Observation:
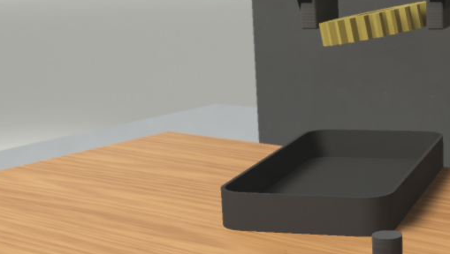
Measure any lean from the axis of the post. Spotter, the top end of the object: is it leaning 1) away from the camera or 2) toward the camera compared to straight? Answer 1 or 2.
1
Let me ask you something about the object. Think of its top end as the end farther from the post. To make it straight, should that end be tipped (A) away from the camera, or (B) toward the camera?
B
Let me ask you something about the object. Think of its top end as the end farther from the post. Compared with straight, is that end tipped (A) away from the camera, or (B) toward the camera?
A
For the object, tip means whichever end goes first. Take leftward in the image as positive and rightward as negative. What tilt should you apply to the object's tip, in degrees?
10°
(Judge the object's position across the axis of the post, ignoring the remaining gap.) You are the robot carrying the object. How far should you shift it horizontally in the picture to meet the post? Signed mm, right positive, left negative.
+1 mm
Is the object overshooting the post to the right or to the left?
left
